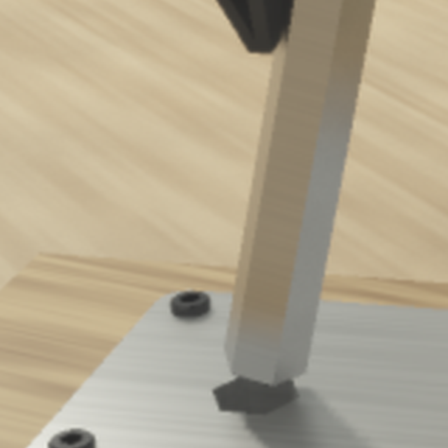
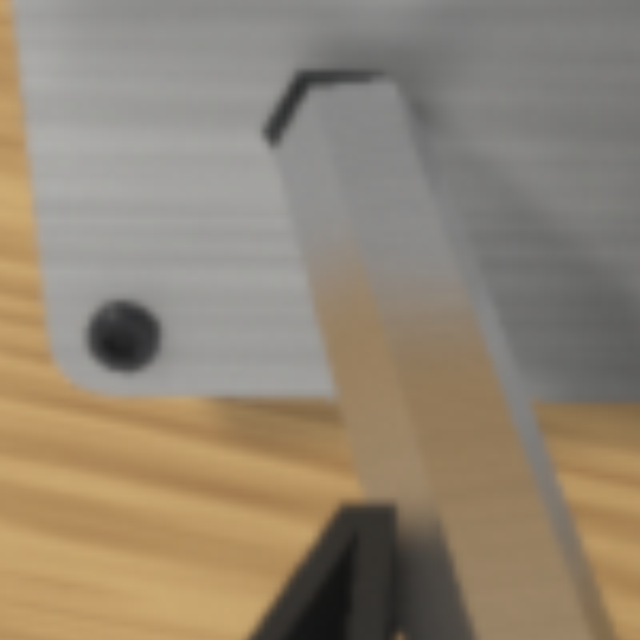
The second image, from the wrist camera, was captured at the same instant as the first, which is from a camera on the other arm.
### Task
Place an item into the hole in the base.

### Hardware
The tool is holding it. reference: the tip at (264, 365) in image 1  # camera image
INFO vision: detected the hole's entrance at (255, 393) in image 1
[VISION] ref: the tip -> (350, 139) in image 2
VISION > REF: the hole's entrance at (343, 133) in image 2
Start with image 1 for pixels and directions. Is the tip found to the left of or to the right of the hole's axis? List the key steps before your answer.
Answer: Tip at (264, 365), hole at (255, 393)
Gap along the axis ≈ 3.1 mm
Pushed straight in, it lands at (265, 389)
Its miss has a component of 10.1 px to the right
Scale that way ≈ 8.88 px/mm
Offset = 10.1 / 8.88 = 1.1 mm
Final answer: right

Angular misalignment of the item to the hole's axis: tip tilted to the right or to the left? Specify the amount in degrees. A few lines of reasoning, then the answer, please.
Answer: Tip at (264, 365)
30 mm back along its center line: (305, 133)
If it were straight, that would be at (247, 121)
The difference has a component of 56.6 px to the right
At about 9.3 px/mm, that's 56.6 / 9.3 = 6.1 mm
Its back end leans asin(6.1 / 30) = 12° that way, so its tip points to the left
Final answer: left, 12 degrees

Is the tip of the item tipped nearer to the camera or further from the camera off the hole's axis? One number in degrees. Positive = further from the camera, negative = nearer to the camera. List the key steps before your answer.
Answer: If it were straight, the item would be seen about 62° from end-on
It's seen about 57° from end-on
Its back end leans 62 - 57 = 5° nearer to the camera, so its tip points further from the camera
Final answer: 5

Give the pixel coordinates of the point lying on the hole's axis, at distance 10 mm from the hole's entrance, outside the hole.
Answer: (250, 314)

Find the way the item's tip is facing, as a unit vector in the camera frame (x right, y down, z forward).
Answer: [-0.22, 0.90, 0.37]

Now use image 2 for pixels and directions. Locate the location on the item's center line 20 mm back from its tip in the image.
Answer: (404, 310)

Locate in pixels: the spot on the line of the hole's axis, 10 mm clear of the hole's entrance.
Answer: (330, 210)

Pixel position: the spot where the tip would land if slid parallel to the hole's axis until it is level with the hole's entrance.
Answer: (354, 117)

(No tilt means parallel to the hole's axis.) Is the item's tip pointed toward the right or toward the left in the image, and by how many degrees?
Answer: Toward the left, 13°

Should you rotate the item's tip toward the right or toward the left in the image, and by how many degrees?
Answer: Toward the right, 13°
